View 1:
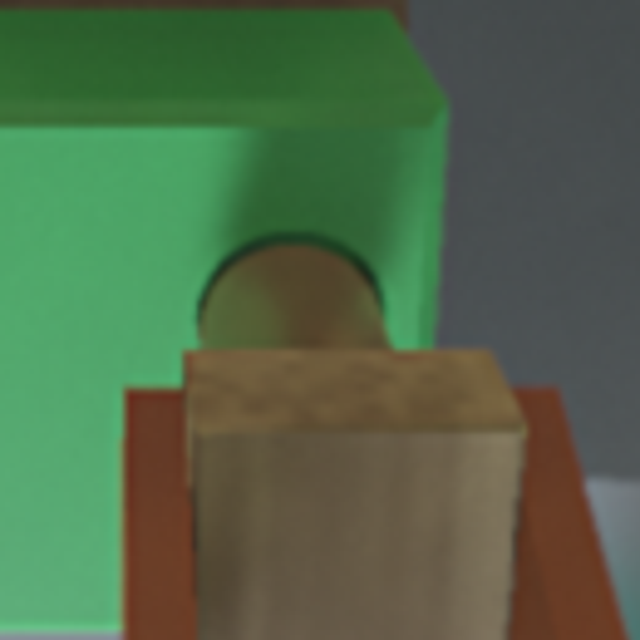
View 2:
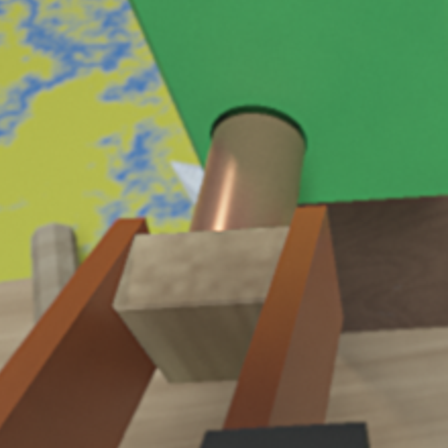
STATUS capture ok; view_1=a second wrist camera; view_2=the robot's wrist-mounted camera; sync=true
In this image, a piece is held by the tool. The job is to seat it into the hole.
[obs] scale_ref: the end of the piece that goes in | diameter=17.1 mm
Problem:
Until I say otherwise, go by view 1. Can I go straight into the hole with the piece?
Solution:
Yes. It's lined up and straight, so slide it straight in.
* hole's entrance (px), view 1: (291, 319)
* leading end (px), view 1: (290, 329)
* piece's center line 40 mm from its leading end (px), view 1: (349, 561)
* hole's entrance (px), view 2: (259, 140)
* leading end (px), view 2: (259, 146)
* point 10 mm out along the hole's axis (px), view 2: (251, 178)
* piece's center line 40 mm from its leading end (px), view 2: (221, 335)
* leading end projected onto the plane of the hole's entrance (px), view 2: (260, 139)
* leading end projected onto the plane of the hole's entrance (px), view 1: (287, 321)
